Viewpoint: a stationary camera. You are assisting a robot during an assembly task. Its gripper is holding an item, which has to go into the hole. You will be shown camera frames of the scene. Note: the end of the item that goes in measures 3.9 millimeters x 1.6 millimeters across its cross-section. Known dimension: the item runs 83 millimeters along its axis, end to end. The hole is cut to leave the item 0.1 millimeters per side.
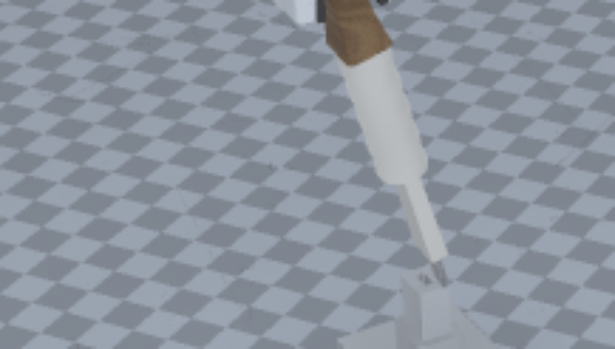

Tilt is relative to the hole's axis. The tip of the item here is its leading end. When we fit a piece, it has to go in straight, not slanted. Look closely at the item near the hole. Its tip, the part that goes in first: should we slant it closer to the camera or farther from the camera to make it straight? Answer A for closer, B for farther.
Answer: A

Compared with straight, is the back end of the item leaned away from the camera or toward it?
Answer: Toward the camera

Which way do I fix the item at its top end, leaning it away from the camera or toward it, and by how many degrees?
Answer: Away from the camera, 11.9°

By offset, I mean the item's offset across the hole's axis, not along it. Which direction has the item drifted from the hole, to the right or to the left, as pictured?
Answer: It has drifted to the right.

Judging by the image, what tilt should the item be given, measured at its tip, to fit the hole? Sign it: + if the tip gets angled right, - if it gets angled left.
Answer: -10.6°

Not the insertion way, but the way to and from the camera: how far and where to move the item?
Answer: 4 mm farther from the camera

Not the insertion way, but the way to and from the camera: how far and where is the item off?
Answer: 4 mm too close to the camera

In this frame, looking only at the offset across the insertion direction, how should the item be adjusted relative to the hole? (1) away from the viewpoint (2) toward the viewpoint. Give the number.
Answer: 1
